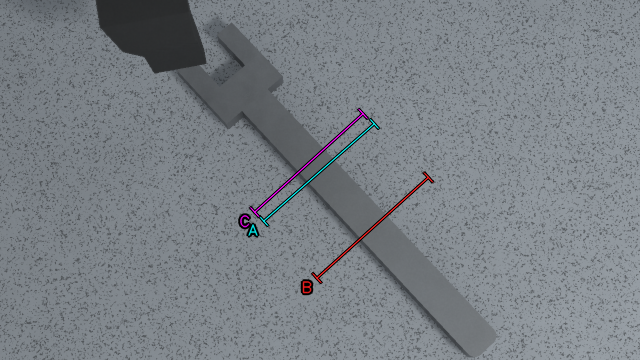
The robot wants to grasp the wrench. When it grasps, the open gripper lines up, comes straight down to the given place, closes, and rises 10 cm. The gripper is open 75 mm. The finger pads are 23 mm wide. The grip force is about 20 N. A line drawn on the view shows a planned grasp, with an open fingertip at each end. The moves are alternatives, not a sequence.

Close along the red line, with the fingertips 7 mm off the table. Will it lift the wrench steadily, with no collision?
Yes

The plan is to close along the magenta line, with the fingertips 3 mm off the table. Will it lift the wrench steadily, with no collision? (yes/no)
yes
